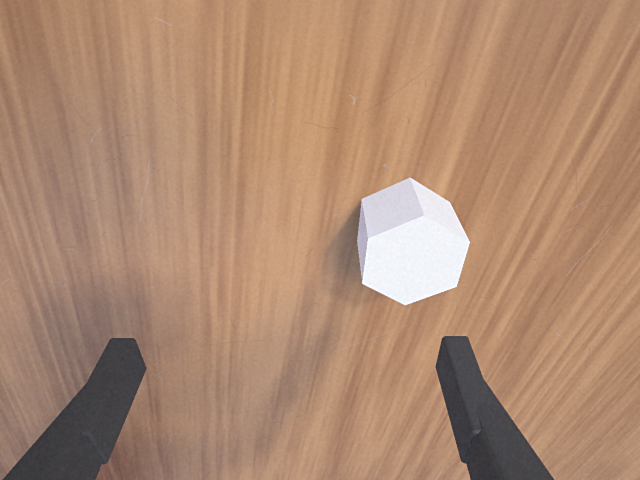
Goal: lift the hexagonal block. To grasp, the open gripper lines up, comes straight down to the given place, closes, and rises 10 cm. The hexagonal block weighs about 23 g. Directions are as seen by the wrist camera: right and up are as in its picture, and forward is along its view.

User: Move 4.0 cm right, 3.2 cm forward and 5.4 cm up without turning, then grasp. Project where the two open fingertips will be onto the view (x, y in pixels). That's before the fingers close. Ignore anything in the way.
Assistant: (289, 180) and (522, 178)

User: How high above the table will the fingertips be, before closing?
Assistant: 0.2 cm

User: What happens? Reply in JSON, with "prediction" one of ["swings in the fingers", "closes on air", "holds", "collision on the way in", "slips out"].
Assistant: {"prediction": "slips out"}
